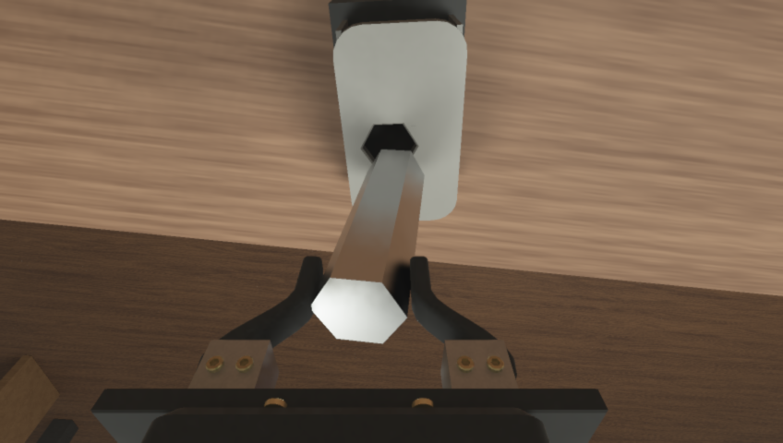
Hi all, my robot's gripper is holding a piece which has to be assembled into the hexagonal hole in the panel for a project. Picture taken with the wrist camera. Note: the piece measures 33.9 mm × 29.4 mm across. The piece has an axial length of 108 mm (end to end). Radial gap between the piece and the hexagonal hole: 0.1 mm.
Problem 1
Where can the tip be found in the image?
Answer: (395, 173)
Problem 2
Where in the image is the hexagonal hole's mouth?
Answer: (389, 147)
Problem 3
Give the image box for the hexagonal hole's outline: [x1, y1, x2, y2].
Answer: [363, 124, 415, 168]
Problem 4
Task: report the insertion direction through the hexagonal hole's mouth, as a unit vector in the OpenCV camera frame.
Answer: [0.00, -0.58, 0.81]
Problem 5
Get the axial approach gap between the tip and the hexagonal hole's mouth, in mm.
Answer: 20.4 mm
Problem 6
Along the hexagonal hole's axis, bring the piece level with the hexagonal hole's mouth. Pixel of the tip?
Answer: (395, 157)
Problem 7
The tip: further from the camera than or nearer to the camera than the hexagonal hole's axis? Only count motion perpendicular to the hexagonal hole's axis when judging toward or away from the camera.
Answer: Further
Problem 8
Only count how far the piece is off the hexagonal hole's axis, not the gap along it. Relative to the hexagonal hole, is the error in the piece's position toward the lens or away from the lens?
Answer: Away from the lens
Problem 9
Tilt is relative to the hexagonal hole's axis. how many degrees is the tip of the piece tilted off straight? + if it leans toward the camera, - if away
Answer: -4°
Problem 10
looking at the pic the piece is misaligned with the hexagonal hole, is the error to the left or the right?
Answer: to the right
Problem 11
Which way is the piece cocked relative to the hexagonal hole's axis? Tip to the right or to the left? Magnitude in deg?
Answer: Right, 8°
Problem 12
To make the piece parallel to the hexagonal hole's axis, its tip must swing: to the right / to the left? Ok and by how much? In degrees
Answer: Left, 8°
